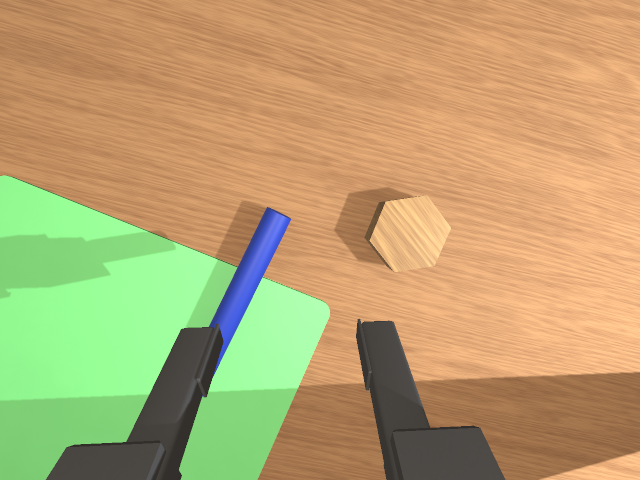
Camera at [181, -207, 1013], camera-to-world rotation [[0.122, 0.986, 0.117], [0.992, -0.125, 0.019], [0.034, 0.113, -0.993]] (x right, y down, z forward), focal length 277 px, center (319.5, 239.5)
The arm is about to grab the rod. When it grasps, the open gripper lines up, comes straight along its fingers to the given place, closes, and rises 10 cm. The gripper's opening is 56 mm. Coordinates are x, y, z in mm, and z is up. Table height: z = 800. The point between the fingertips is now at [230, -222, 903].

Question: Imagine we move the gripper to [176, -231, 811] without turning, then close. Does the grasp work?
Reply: No

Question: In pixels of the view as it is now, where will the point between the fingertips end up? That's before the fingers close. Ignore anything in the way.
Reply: [276, 205]

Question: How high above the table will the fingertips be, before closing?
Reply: 11 mm
